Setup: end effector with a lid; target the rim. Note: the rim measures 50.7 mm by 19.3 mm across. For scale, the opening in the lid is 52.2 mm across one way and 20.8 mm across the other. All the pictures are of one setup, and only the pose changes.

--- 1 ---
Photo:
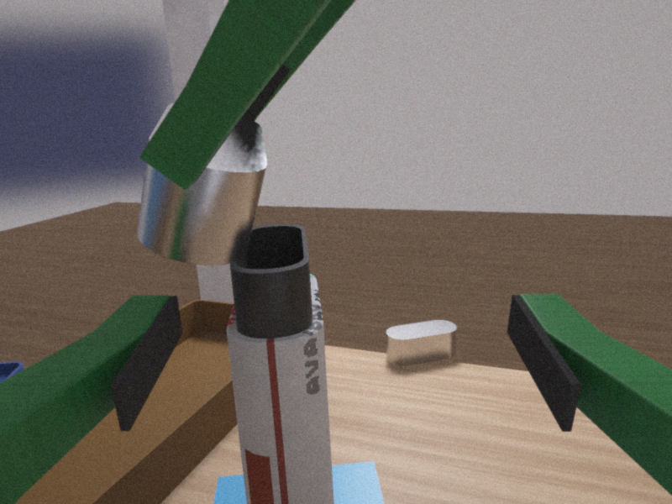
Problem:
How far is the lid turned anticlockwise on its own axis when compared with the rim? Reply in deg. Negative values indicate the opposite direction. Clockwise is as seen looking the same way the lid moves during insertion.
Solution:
6
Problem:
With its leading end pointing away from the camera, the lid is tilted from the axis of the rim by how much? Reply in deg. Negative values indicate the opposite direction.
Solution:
13
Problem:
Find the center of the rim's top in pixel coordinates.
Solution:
[271, 244]

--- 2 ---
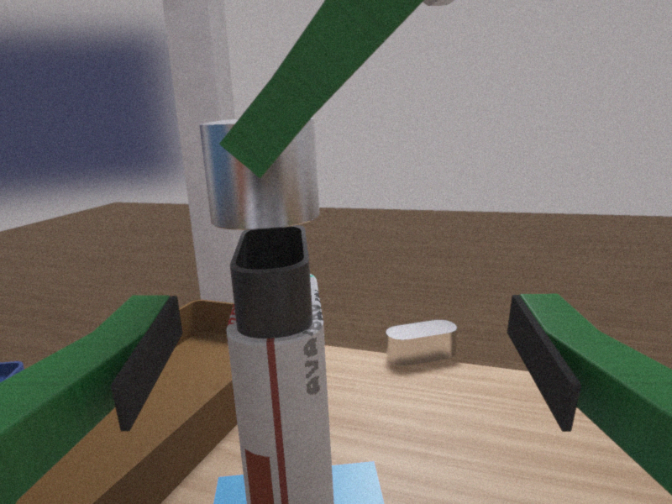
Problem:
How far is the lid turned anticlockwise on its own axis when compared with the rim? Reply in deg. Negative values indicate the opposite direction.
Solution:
0
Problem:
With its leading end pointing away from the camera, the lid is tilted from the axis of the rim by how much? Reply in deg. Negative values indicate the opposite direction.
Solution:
0
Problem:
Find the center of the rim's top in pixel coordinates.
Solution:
[271, 244]

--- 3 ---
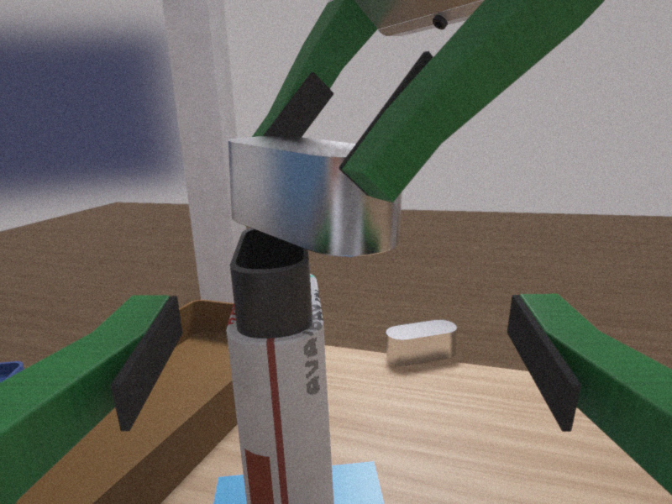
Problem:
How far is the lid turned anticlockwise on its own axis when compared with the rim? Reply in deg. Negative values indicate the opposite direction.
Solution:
35
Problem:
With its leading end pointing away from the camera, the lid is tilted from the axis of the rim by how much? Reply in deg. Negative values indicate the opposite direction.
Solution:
2
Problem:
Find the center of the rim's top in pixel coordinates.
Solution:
[271, 244]

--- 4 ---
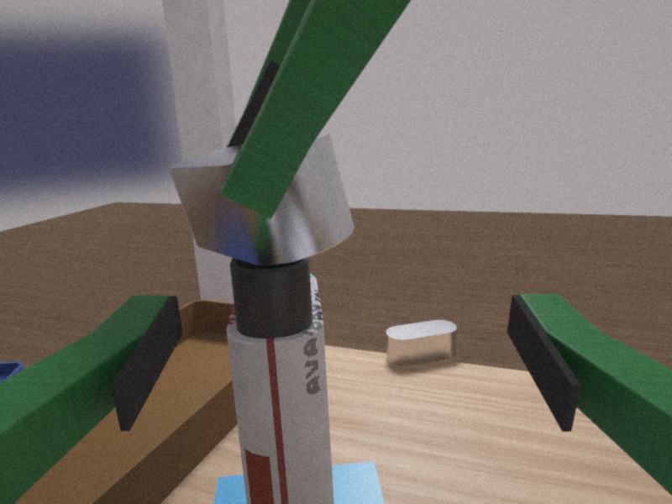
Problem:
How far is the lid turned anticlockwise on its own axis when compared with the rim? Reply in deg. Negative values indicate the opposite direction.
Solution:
30
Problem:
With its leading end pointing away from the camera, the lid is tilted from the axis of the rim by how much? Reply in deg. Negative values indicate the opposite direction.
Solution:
1
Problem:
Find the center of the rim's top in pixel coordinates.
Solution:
[271, 244]

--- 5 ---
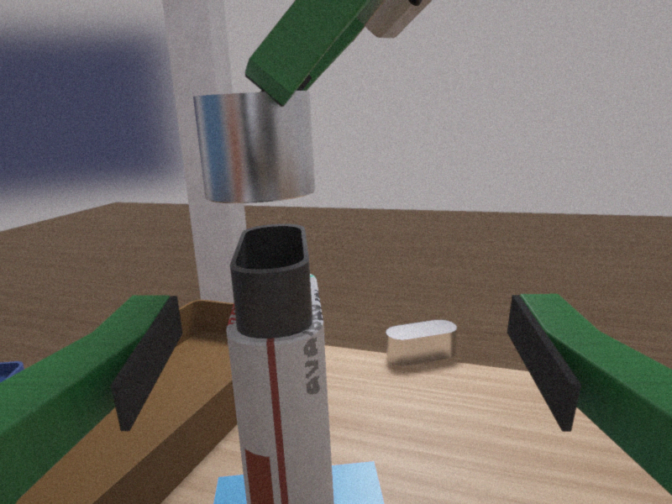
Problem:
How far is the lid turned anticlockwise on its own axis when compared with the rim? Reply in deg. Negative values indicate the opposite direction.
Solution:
0
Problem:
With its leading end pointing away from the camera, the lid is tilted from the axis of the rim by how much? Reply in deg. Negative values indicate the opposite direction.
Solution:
0
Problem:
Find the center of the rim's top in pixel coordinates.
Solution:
[271, 244]

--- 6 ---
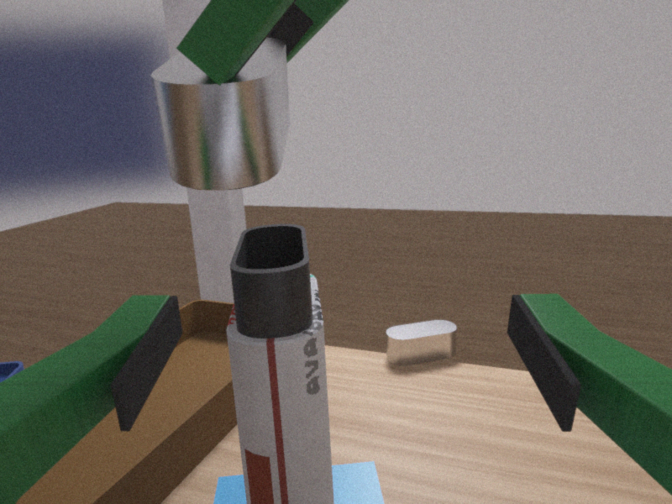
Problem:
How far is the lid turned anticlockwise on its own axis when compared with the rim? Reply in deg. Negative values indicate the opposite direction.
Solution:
-5
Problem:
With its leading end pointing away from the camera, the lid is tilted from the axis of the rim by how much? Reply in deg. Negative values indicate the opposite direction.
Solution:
16
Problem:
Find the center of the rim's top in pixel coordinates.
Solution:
[271, 244]
